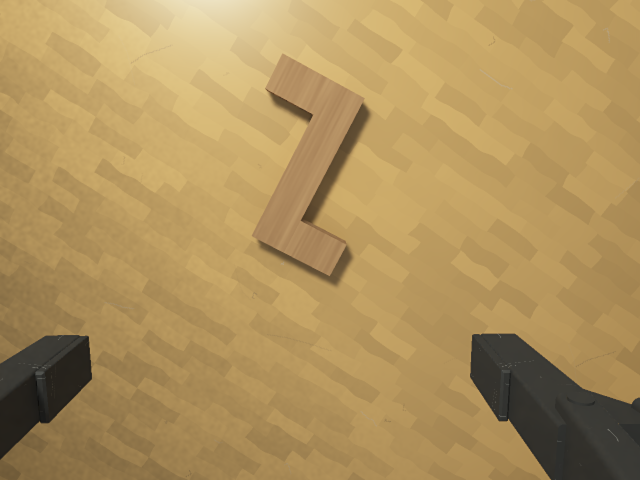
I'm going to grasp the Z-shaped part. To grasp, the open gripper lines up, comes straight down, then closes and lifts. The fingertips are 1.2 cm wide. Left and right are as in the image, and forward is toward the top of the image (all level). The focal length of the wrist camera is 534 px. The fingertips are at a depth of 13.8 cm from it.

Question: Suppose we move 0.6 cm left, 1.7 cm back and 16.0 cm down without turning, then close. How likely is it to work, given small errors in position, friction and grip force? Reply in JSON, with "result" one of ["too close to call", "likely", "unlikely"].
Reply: {"result": "unlikely"}
